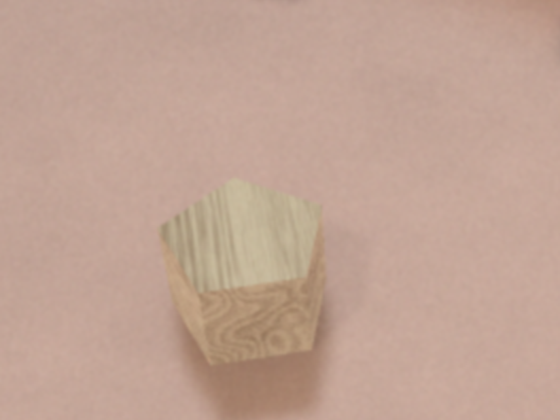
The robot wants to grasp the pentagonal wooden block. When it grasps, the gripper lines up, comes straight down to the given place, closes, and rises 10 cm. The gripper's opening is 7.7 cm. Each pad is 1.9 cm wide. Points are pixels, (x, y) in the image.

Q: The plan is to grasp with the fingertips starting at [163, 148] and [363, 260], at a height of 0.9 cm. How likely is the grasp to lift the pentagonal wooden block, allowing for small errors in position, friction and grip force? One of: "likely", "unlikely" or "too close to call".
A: unlikely
